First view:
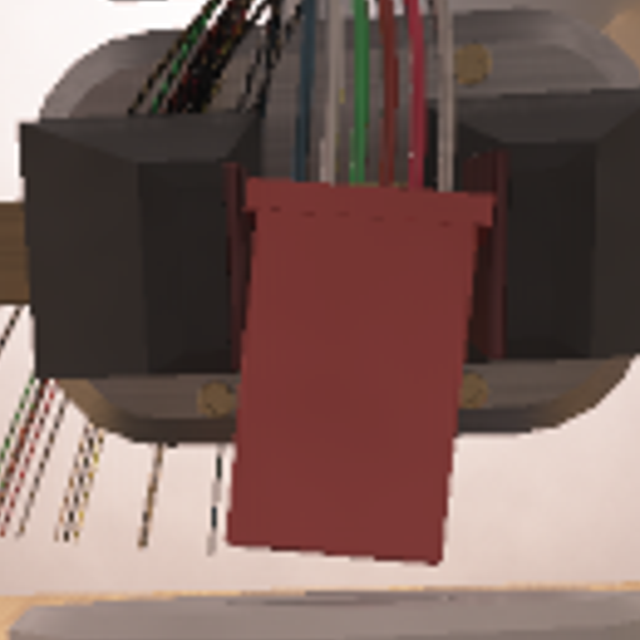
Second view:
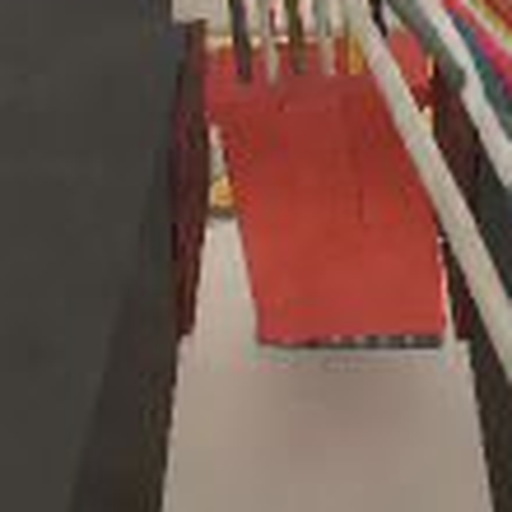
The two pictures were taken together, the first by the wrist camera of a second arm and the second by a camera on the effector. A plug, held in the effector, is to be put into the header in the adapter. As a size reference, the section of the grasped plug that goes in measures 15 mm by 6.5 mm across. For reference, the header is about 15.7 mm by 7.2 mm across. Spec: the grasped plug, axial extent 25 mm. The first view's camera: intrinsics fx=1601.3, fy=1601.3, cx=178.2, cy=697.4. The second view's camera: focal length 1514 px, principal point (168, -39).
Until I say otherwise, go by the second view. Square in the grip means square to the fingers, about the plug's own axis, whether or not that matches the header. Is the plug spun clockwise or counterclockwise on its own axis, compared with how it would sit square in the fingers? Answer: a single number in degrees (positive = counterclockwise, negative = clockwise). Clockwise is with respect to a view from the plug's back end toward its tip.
-1
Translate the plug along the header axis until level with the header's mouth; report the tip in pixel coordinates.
(352, 337)
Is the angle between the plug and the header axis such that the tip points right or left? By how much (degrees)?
7° right
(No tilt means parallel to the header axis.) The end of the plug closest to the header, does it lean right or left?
It leans right.
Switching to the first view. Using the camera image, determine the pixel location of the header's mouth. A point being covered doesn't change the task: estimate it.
(337, 601)
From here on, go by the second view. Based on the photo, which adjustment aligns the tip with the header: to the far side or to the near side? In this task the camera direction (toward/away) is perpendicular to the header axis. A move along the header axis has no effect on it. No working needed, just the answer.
far side
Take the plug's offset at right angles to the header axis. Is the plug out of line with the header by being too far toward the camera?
Yes
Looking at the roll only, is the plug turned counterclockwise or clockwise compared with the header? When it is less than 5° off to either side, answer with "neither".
neither
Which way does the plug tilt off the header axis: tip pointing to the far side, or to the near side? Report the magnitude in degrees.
1° to the far side
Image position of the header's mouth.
(348, 317)
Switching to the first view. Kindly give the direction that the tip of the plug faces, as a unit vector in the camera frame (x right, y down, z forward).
[-0.09, 0.99, 0.09]
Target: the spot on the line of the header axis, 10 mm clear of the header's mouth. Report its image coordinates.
(334, 455)
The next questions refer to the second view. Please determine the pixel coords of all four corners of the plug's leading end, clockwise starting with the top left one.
(263, 287), (442, 276), (447, 333), (260, 344)
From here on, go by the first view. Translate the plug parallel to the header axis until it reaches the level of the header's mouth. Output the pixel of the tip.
(333, 600)
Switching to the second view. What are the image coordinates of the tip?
(352, 309)
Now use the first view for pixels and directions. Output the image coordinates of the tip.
(332, 555)
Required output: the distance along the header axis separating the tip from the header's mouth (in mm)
3
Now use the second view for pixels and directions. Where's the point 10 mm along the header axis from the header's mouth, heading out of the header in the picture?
(349, 226)
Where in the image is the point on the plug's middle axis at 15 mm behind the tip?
(330, 168)
